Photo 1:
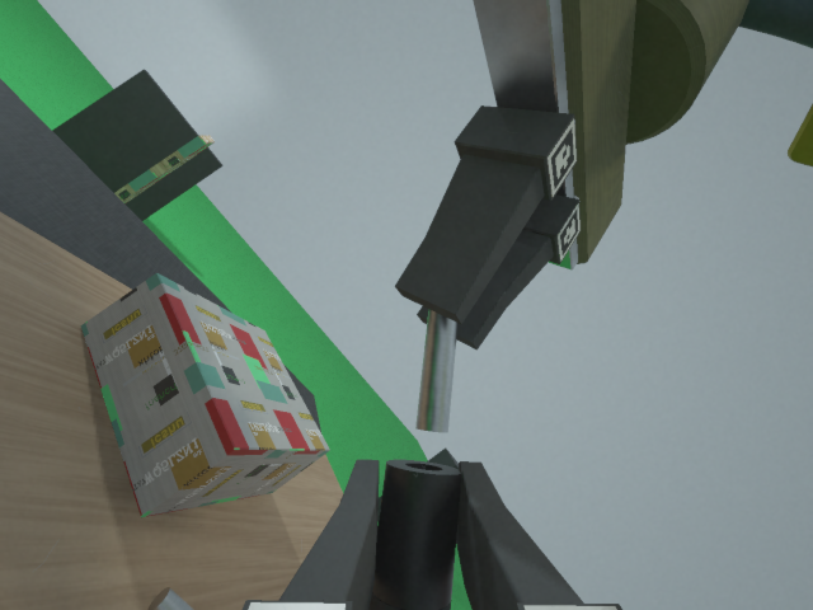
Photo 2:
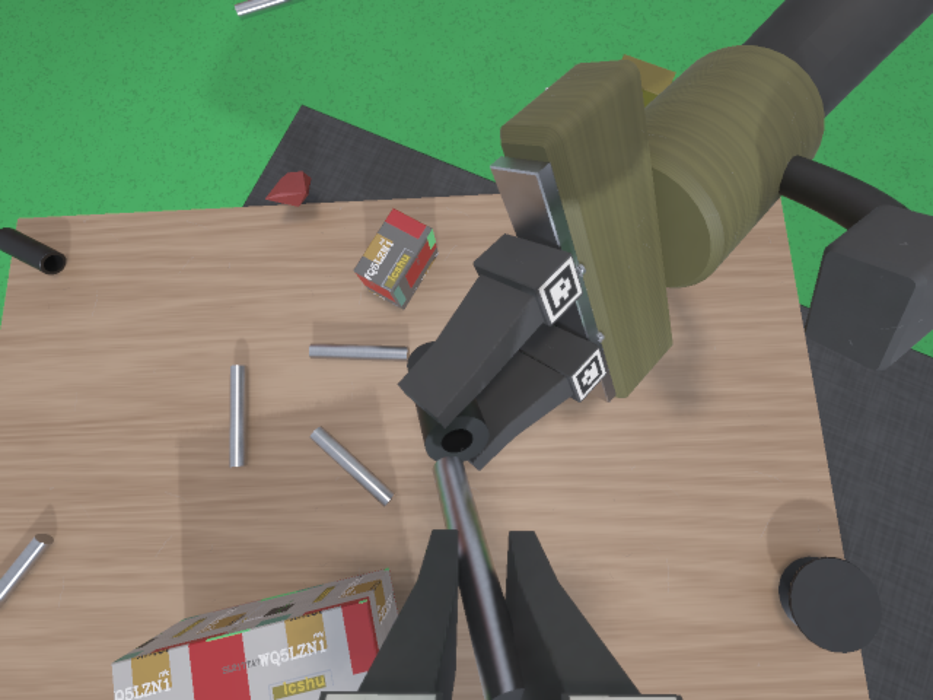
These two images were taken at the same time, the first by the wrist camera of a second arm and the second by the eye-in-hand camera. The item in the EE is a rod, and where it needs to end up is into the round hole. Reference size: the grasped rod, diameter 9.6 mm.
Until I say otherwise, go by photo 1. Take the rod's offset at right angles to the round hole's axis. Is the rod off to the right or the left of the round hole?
It's off to the right.
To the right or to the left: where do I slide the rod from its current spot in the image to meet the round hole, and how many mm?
To the left, 1.2 mm
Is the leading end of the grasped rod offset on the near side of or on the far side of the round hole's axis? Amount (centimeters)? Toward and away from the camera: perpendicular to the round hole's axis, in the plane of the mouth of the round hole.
0.49 cm to the far side
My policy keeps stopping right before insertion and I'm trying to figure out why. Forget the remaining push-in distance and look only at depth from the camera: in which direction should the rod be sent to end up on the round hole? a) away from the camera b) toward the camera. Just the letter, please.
b
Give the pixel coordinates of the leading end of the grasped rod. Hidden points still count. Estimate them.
[431, 430]
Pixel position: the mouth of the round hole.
[423, 466]
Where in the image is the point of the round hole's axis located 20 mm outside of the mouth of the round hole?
[431, 393]
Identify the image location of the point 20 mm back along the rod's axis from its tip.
[438, 362]
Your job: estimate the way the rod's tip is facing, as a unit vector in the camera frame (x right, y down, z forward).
[-0.12, 0.96, -0.24]
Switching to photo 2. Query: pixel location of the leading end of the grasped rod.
[448, 467]
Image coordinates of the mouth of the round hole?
[457, 441]
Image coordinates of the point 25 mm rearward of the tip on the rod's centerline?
[467, 541]
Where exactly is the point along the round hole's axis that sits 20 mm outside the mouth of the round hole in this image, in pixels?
[472, 491]
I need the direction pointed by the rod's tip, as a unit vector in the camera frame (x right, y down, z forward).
[-0.23, -0.56, 0.80]
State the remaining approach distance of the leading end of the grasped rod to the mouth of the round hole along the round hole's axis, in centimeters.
0.94 cm
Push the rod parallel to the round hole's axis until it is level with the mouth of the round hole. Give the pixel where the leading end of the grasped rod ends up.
[441, 444]
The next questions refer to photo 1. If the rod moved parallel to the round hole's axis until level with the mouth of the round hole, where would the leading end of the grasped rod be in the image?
[428, 464]
